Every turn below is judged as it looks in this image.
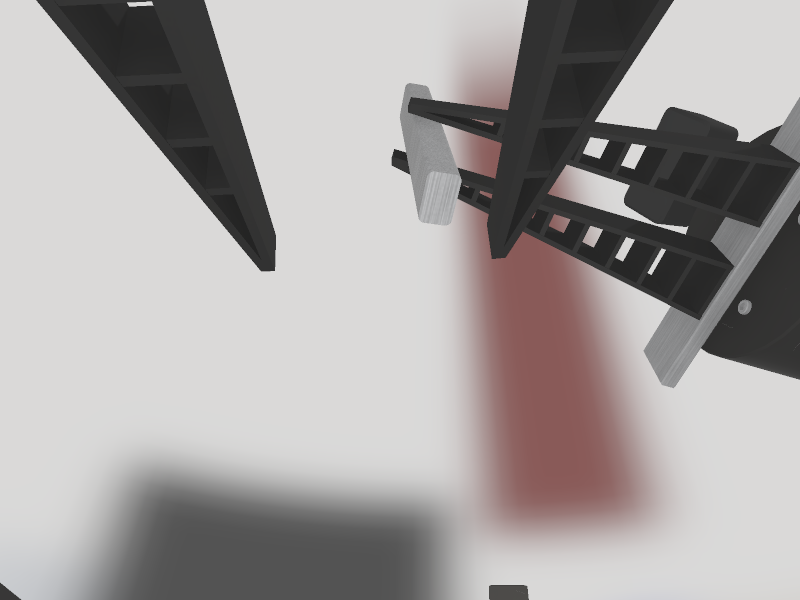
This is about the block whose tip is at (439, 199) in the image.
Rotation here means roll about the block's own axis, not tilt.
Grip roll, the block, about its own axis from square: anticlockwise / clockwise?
Anticlockwise
